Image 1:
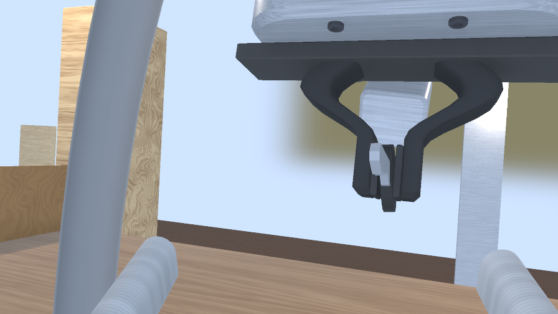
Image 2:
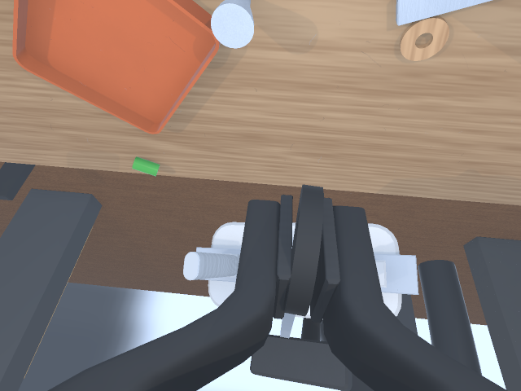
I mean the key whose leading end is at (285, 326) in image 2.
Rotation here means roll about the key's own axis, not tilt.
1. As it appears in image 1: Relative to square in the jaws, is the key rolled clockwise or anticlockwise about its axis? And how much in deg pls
5.4° anticlockwise

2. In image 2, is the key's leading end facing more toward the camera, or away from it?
Away
